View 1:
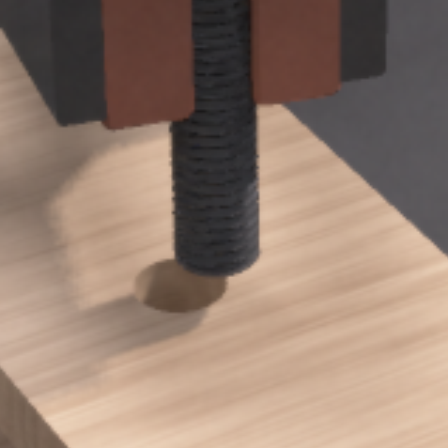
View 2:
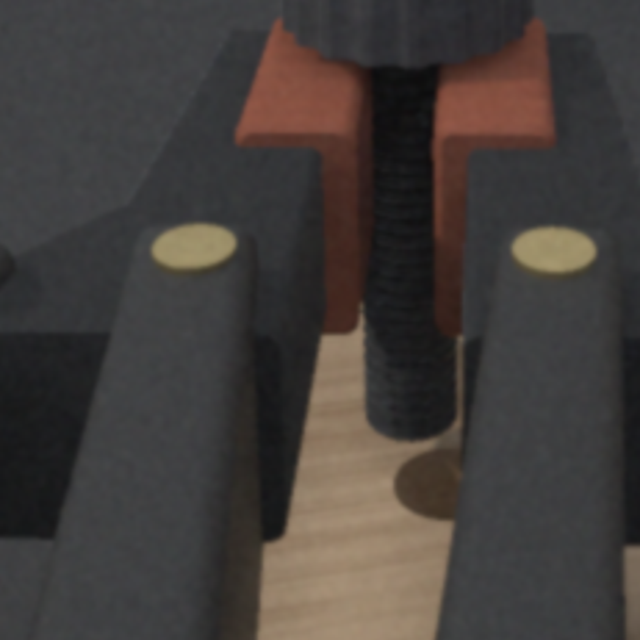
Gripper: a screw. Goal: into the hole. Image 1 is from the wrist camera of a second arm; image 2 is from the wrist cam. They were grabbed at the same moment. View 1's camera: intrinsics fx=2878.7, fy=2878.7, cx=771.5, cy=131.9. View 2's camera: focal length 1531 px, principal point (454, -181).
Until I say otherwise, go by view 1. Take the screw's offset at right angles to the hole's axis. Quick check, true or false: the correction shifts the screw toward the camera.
False
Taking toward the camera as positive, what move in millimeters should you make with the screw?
-2 mm
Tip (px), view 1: (217, 255)
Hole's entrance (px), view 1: (180, 284)
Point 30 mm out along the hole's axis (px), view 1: (170, 7)
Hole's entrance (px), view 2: (446, 483)
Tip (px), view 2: (412, 414)
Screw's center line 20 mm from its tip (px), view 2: (409, 195)
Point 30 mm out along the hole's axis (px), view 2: (444, 148)
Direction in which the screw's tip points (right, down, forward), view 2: [0.00, 0.97, 0.26]
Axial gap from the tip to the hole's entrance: 5 mm
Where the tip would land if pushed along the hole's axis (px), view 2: (412, 461)
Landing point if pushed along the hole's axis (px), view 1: (218, 295)
